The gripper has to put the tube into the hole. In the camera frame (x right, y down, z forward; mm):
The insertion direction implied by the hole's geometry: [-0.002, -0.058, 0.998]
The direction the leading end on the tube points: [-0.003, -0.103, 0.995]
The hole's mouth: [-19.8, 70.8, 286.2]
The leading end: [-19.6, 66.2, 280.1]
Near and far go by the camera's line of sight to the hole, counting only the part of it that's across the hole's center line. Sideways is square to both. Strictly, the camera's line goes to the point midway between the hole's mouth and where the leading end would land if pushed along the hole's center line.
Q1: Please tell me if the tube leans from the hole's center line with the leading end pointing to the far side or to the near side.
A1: Near side
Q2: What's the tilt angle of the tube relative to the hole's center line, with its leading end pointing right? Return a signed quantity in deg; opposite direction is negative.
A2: -1
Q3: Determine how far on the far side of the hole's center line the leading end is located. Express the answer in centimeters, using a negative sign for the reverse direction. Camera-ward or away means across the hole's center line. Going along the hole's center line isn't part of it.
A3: -0.5
